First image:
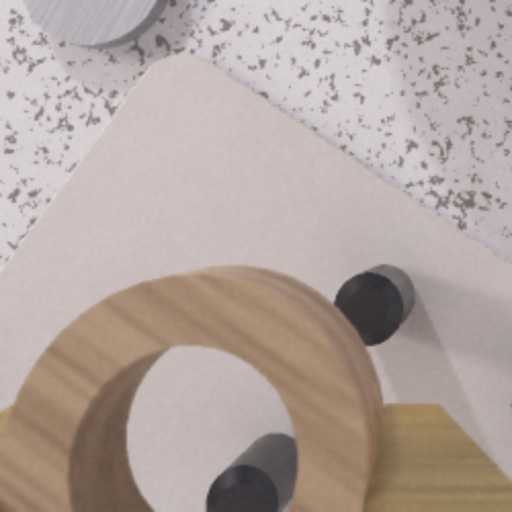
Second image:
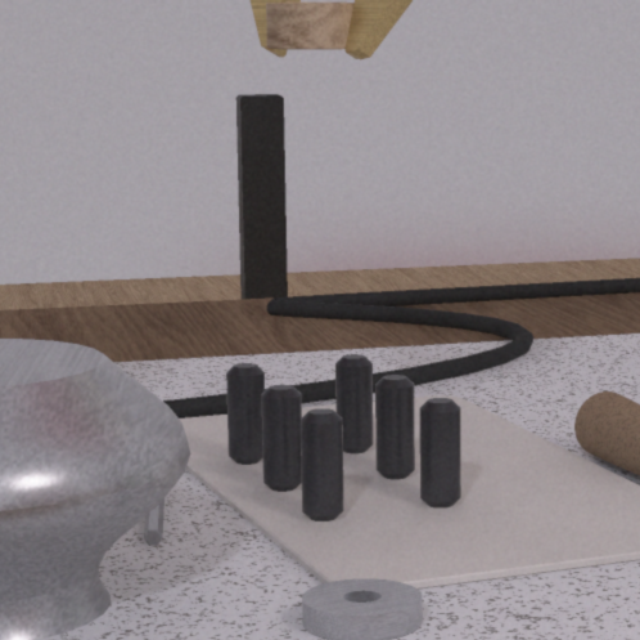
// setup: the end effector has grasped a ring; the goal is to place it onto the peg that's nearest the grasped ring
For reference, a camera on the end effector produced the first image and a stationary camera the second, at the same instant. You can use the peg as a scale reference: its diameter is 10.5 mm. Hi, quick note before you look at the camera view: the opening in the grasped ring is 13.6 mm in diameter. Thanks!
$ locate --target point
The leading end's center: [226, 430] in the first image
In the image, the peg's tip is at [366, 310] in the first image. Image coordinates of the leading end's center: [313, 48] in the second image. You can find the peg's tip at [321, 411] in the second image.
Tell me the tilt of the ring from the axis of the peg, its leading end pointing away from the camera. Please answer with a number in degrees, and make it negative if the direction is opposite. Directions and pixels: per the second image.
0

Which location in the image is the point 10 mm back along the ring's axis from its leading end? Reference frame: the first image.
[185, 464]

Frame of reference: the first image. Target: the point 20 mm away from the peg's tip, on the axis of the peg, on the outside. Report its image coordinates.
[348, 324]

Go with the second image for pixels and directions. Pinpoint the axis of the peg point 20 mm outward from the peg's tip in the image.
[320, 331]

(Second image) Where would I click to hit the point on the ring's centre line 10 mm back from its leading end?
[312, 5]

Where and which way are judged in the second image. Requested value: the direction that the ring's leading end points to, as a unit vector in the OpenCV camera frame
[0.00, 0.98, 0.19]

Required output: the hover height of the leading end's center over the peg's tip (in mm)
89 mm

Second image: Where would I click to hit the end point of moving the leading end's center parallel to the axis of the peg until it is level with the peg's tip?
[319, 410]

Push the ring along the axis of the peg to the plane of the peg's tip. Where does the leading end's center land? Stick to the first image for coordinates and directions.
[372, 310]
